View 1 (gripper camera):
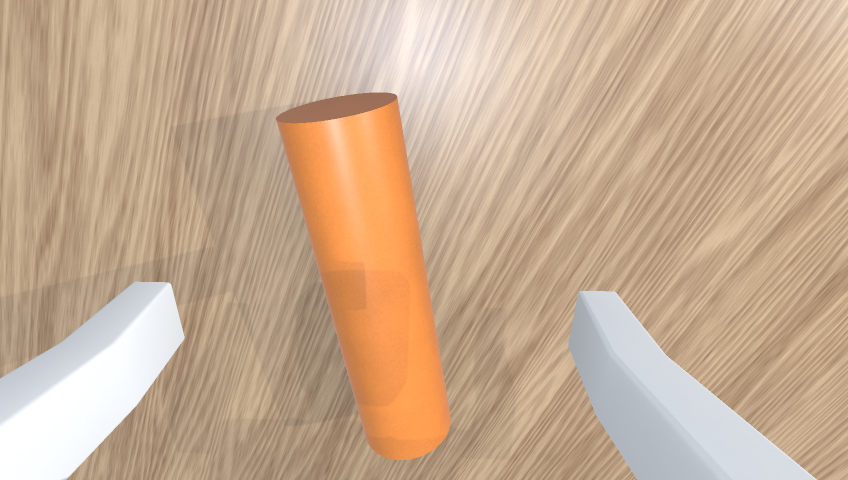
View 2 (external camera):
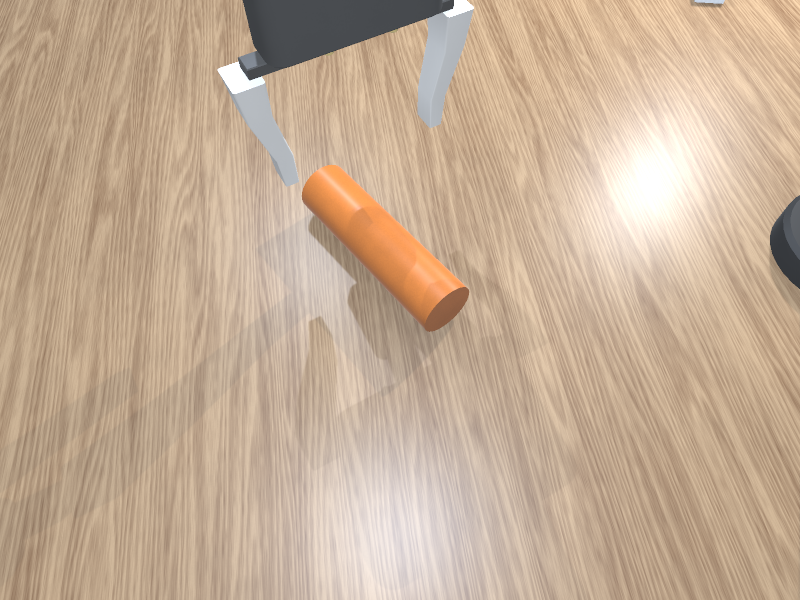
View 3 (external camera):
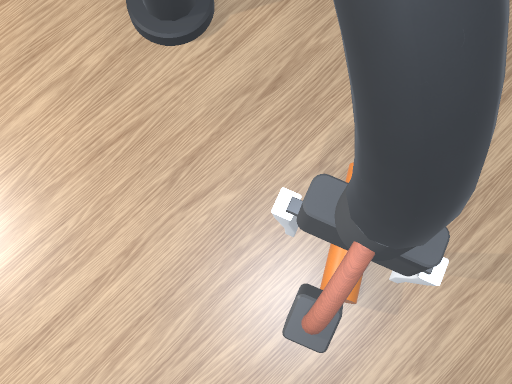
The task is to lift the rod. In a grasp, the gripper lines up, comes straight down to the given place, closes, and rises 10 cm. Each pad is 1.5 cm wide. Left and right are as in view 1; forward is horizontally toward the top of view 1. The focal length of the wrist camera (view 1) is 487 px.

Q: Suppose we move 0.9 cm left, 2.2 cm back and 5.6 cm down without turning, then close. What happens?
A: It's held firmly, and lifts cleanly.

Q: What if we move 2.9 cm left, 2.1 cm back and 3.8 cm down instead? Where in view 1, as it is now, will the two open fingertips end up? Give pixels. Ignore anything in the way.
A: (157, 296) and (436, 301)

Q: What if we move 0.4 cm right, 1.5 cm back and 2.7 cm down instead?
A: (249, 298) and (554, 304)
